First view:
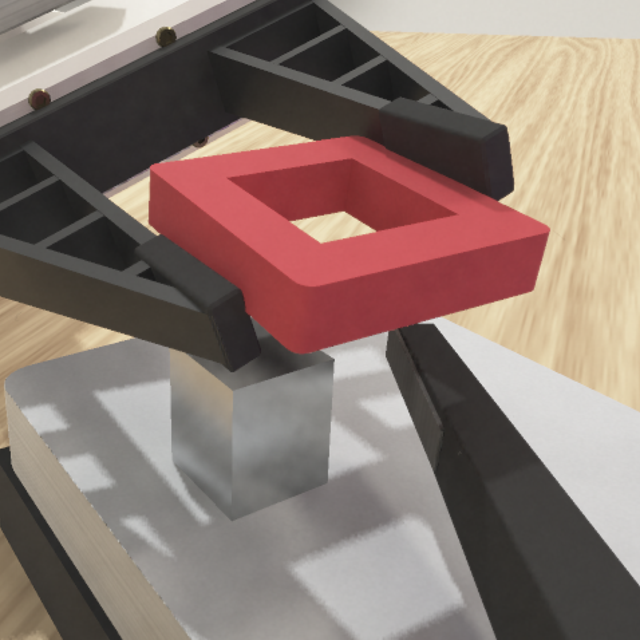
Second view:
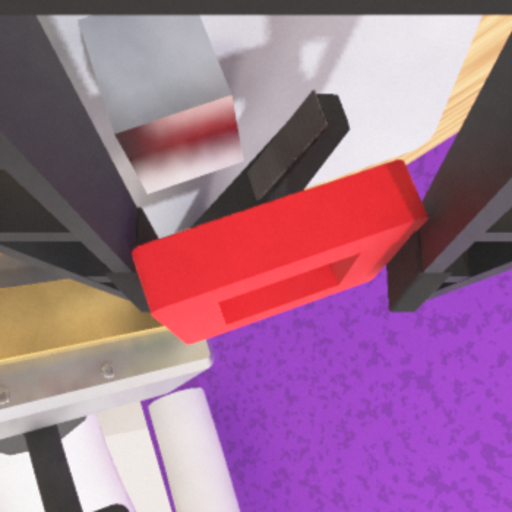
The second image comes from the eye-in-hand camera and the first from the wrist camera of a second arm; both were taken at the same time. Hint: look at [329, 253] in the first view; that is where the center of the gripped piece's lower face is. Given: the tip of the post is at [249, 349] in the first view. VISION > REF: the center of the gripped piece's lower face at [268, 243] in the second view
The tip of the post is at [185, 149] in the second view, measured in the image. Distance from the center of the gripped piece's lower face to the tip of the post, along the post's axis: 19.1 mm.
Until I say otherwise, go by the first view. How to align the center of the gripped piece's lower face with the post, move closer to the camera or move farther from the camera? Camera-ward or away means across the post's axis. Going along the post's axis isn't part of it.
Farther
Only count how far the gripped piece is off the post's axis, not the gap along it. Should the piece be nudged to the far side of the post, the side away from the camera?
Yes
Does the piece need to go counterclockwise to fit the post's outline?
Yes
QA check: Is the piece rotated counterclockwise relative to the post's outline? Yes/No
No
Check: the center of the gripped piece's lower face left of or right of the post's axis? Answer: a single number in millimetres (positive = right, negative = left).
+12.7
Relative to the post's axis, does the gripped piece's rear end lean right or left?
Right
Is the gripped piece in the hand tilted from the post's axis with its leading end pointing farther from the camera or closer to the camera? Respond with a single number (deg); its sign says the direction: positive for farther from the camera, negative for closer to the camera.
+6
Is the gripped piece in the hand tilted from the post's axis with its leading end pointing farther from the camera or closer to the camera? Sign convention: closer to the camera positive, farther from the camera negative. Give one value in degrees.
-6
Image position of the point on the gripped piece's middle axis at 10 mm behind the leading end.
[338, 196]
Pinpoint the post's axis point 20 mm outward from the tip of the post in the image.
[251, 241]
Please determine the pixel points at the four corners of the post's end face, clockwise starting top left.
[169, 340], [264, 315], [334, 358], [232, 390]
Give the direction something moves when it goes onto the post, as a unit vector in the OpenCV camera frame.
[0.02, 0.94, 0.34]
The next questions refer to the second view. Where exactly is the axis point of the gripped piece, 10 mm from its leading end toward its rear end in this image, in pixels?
[286, 291]
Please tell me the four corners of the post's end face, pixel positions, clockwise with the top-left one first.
[114, 134], [231, 95], [244, 161], [147, 194]
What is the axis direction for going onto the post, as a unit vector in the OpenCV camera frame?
[-0.34, -0.90, 0.28]
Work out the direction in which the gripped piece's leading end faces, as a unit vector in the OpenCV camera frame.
[-0.34, -0.93, 0.15]
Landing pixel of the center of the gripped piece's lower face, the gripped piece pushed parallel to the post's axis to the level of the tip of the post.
[236, 161]
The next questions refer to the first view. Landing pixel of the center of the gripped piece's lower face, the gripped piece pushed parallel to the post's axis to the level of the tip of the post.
[324, 359]
